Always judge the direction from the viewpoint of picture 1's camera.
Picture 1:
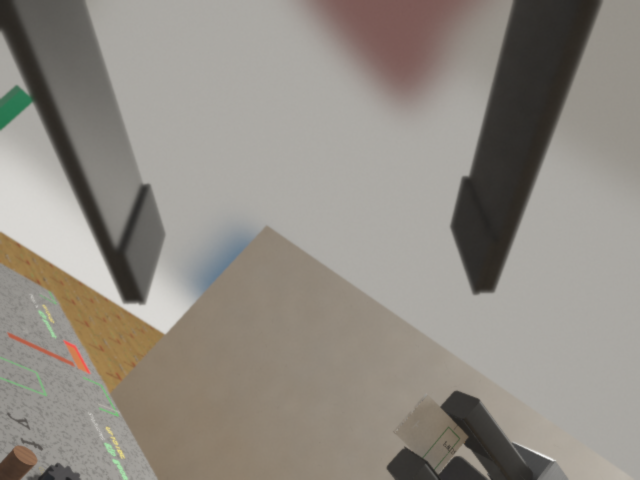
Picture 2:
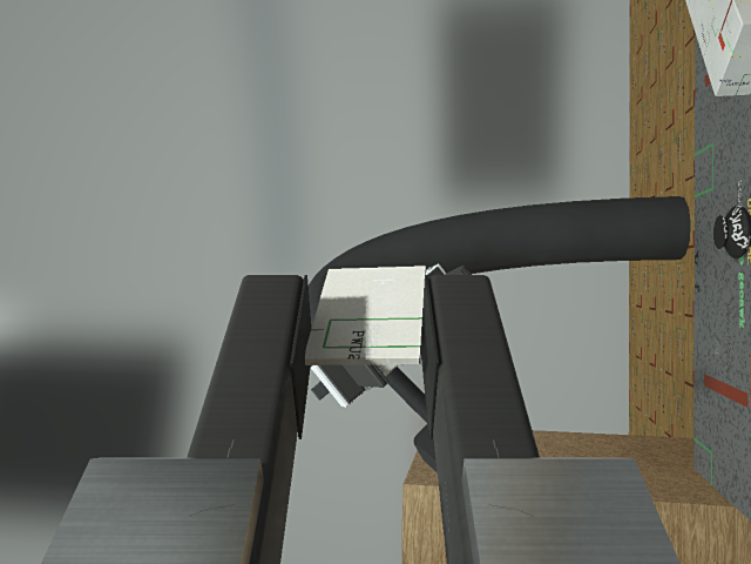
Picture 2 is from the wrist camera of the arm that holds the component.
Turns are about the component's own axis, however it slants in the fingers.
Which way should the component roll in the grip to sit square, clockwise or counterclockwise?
Counterclockwise
